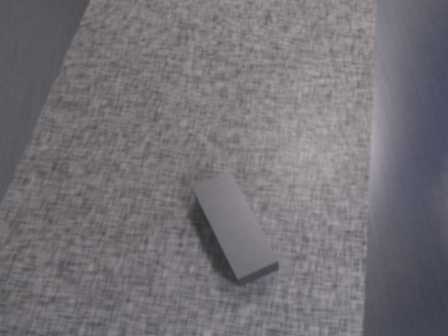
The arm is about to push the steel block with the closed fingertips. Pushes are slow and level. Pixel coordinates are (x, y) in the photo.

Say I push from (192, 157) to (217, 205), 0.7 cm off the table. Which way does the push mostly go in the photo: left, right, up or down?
down

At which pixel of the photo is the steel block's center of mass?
(234, 227)

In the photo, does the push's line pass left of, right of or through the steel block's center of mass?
Through it

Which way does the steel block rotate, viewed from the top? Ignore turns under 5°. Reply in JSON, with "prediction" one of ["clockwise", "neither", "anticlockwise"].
{"prediction": "neither"}
